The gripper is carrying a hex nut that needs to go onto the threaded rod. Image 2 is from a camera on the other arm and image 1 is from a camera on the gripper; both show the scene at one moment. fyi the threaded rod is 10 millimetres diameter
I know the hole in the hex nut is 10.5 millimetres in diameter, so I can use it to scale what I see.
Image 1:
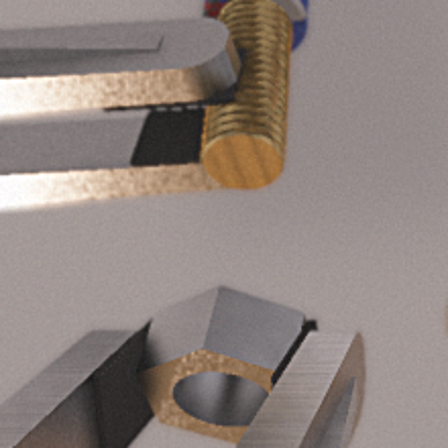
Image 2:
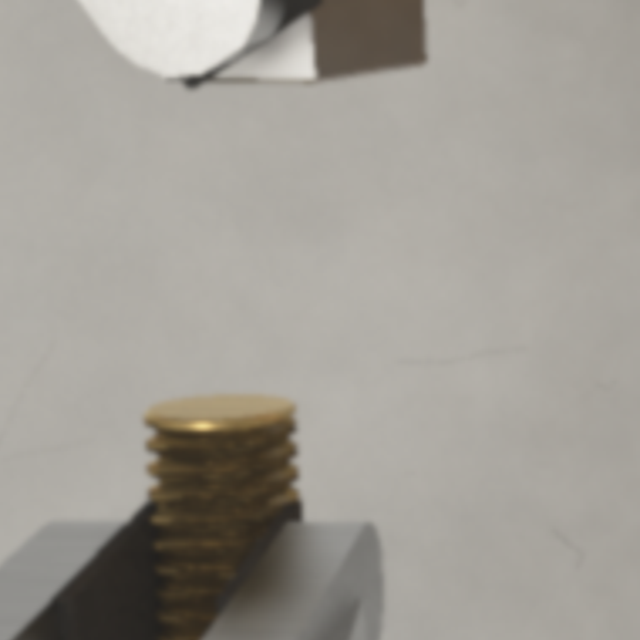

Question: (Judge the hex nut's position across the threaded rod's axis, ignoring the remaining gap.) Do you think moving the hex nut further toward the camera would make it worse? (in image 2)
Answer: Yes
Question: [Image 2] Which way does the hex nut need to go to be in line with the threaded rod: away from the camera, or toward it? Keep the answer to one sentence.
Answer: It needs to go away from the camera.
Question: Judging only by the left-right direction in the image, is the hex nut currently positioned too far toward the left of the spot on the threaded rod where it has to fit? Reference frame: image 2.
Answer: No
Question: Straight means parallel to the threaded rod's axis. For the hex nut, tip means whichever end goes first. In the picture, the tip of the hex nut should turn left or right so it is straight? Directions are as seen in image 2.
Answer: left
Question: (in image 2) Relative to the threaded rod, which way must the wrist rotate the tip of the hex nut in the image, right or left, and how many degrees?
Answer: Left, 2.0 degrees
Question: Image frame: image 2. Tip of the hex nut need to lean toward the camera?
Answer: Yes
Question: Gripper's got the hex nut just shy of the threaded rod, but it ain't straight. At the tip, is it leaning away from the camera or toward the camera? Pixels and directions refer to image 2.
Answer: Away
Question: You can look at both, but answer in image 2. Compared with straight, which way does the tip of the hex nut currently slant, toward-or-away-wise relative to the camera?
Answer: Away from the camera
